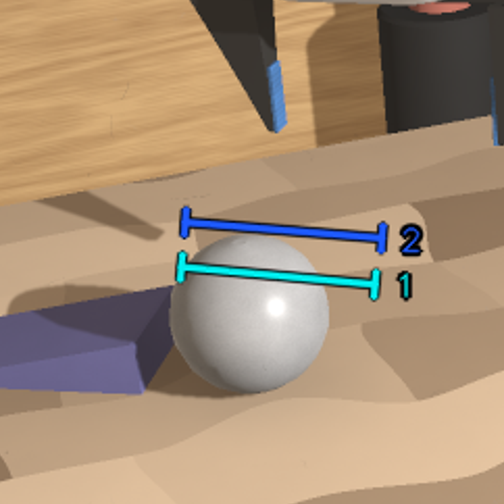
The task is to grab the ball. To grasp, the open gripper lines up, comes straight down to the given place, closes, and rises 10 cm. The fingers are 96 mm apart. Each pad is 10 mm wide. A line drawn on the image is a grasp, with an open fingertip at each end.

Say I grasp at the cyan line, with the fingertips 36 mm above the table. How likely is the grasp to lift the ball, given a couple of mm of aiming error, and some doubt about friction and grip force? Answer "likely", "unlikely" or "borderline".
unlikely
